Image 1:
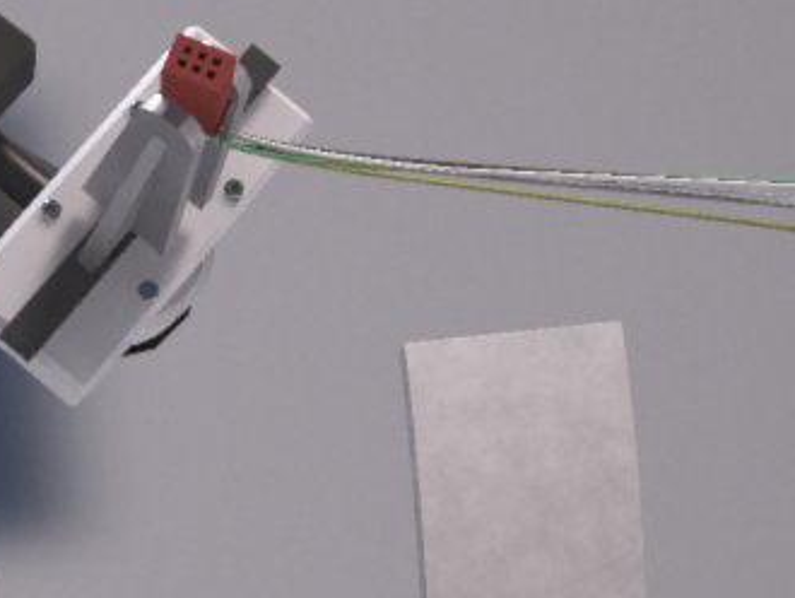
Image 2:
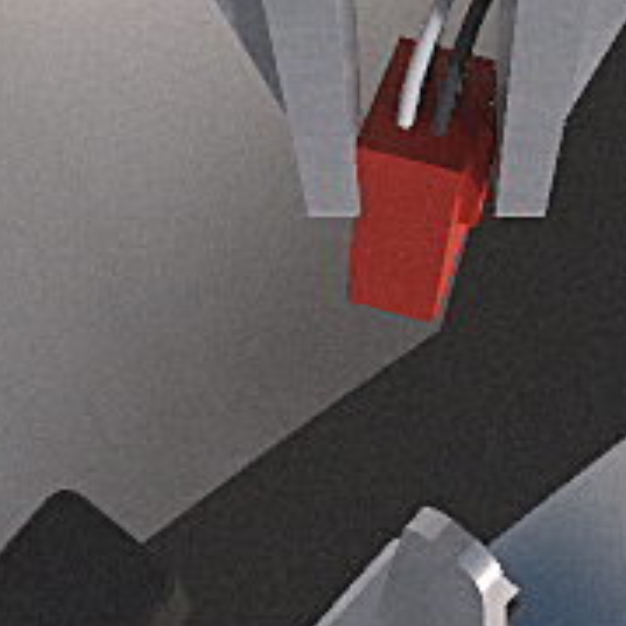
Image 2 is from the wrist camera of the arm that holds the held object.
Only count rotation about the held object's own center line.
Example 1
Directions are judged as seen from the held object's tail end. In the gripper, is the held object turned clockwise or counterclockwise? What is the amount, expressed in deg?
15 degrees clockwise

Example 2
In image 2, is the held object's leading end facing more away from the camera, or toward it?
Away

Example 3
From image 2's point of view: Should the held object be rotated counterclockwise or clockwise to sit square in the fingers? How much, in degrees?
15 degrees counterclockwise

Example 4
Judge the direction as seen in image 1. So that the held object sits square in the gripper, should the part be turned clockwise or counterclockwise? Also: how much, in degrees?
15 degrees clockwise

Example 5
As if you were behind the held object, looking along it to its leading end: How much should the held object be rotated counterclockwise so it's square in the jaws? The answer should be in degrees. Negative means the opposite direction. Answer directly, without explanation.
15
